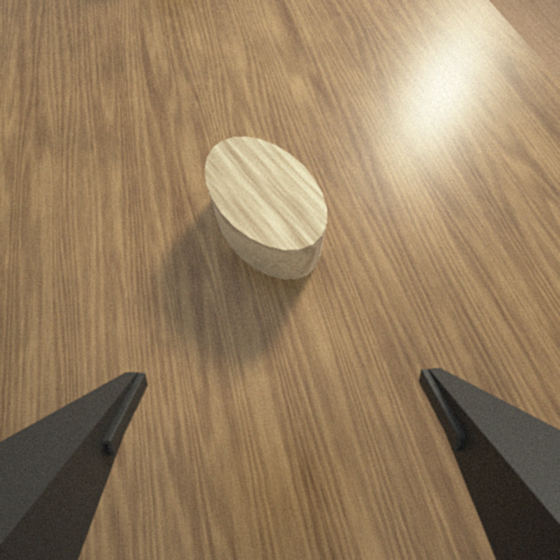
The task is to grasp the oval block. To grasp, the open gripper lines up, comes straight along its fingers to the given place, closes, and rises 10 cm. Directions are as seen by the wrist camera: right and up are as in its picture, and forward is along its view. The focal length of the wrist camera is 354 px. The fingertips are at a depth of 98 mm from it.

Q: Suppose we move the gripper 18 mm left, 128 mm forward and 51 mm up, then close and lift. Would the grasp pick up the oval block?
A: No

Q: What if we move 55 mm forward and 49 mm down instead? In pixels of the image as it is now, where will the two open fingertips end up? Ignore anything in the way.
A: (195, 456) and (368, 454)

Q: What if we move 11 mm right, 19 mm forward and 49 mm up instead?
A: (200, 212) and (429, 209)

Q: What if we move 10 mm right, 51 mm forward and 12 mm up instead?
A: (217, 315) and (395, 313)

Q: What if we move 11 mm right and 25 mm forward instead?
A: (206, 358) and (423, 355)
